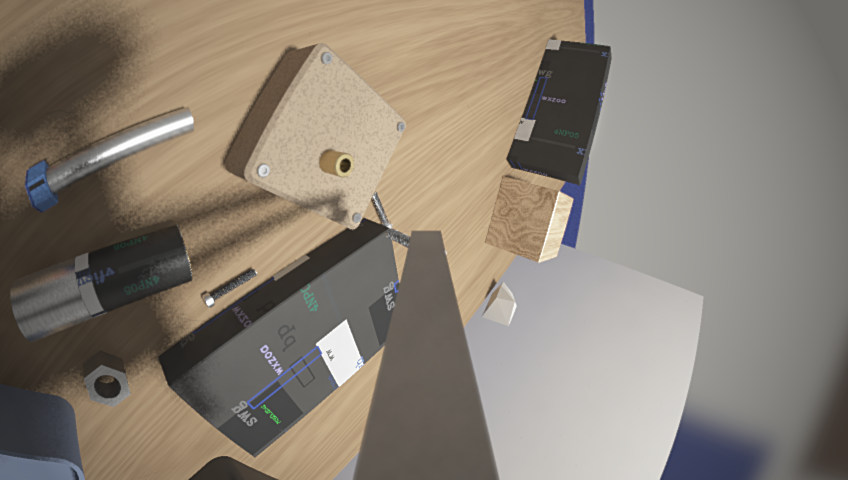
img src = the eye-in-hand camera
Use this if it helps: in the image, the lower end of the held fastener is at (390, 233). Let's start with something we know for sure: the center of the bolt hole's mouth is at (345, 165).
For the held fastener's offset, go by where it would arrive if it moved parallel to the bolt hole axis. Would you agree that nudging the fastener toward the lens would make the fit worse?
No

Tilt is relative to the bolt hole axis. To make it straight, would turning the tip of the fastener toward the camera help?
Yes

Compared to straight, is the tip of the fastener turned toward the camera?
No
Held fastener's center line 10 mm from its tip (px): (407, 241)
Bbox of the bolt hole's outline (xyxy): [339, 158, 351, 172]
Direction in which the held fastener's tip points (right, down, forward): [-0.66, -0.30, 0.69]
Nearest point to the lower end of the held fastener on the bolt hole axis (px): (375, 173)
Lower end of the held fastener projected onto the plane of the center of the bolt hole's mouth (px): (361, 221)
